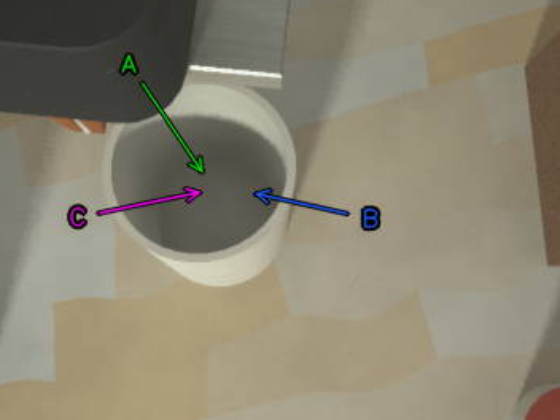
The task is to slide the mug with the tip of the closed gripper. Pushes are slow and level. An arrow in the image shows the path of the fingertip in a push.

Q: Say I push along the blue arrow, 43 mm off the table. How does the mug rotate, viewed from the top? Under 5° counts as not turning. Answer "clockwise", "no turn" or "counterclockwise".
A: no turn
